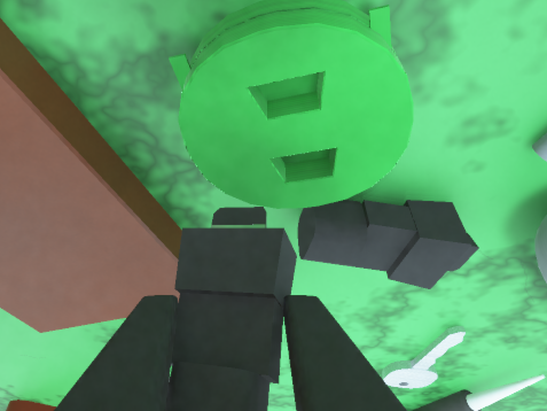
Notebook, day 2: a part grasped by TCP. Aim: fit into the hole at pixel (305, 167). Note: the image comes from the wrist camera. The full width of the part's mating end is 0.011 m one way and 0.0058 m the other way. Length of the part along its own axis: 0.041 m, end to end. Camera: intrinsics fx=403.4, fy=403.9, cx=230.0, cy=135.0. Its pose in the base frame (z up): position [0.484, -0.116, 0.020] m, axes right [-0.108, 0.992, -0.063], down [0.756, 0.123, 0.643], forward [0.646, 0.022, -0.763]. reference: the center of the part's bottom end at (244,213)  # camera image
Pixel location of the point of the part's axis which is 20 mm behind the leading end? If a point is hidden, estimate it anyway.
(229,316)

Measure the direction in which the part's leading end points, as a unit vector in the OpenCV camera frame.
[0.15, -0.78, 0.61]

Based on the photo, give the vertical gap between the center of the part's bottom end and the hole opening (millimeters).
3.7

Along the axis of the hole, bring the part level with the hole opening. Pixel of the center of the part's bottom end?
(245,199)

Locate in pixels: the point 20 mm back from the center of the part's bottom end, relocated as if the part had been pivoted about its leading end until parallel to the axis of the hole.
(240,308)

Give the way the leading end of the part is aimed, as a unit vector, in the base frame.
[-0.21, 0.07, -0.97]

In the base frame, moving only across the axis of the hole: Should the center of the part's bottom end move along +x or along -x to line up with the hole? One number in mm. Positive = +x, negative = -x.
-11.2

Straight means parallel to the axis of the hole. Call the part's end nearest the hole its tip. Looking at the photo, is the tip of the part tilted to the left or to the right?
To the right.

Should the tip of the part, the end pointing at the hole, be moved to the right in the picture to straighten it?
No

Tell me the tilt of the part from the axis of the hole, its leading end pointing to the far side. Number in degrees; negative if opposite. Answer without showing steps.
-11

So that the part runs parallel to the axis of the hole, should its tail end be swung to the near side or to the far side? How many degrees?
11° to the near side

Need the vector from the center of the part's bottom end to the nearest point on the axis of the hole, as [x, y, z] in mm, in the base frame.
[-11.2, 10.3, 0.0]

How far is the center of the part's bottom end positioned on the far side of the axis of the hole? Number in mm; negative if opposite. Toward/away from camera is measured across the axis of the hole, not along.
+9.0
